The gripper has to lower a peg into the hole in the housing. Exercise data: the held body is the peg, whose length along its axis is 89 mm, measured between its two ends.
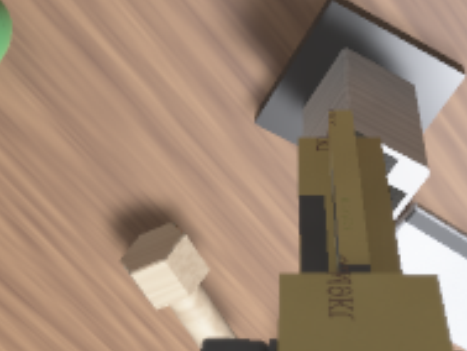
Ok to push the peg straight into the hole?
No. Tilt the peg's tail end 2 deg away from the viewer, pivoting on its tip. Turn it 29 deg clockwise, as seen from its tail end. Shift the peg 4.8 mm to the right and 10.9 mm away from the viewer. Then guide it straight in.
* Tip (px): (338, 145)
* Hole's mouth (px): (364, 185)
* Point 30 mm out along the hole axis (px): (370, 271)
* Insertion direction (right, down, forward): [0.00, -0.56, 0.83]
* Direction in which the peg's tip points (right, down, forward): [-0.02, -0.52, 0.85]
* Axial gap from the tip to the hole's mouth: 1.5 mm
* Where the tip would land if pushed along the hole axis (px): (338, 141)
